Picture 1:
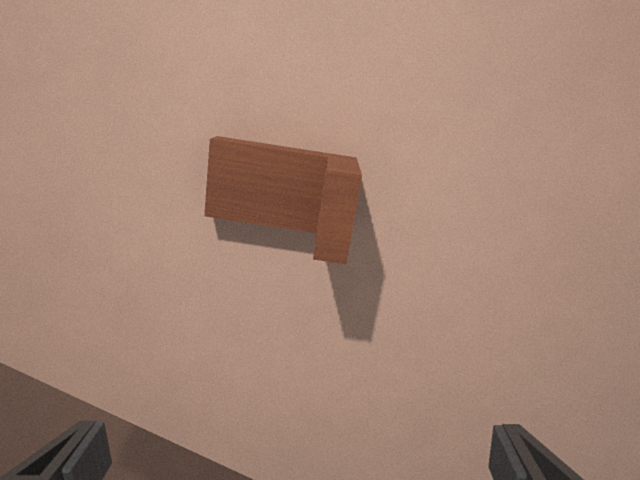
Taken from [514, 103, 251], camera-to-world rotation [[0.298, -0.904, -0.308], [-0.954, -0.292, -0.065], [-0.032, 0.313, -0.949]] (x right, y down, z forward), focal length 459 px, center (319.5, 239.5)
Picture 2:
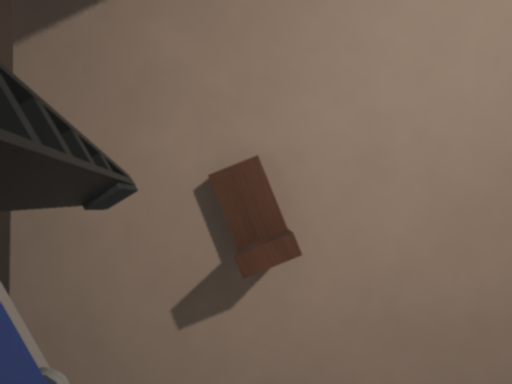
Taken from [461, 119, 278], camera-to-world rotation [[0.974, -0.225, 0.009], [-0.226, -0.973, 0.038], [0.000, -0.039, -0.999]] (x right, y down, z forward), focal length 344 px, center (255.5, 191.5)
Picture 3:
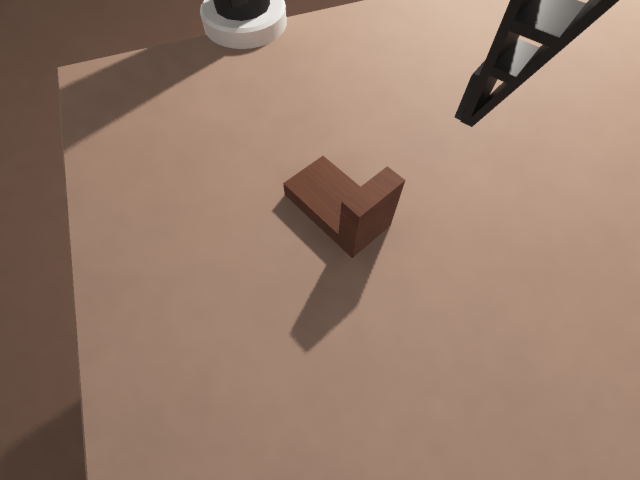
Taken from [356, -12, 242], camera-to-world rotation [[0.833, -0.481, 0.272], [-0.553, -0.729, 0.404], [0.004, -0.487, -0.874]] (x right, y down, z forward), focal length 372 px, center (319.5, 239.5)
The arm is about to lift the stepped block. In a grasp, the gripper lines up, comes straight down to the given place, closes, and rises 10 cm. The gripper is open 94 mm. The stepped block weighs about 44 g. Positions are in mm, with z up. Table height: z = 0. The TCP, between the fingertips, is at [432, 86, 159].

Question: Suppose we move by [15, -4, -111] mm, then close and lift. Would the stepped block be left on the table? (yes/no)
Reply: no
